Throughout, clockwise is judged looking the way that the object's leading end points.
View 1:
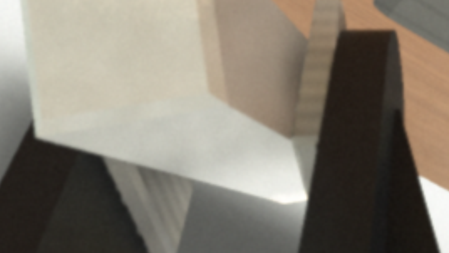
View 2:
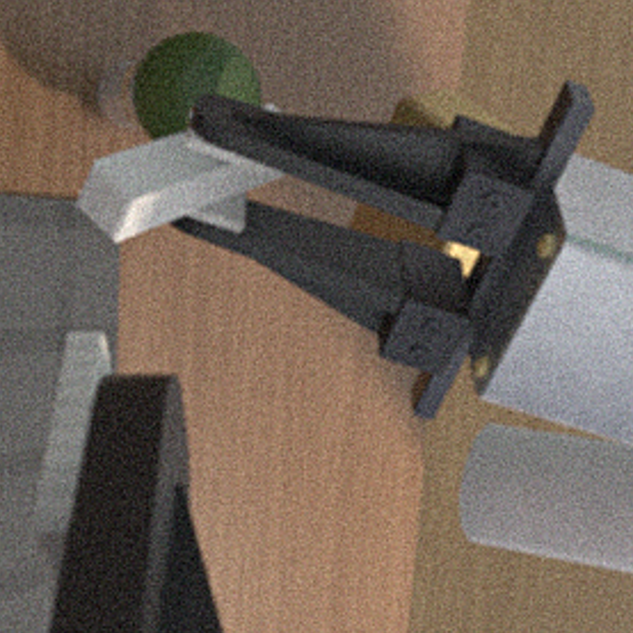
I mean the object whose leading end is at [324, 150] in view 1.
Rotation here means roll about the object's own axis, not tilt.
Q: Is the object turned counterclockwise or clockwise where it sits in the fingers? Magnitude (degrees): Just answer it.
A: 9° counterclockwise
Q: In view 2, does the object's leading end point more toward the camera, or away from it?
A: Toward
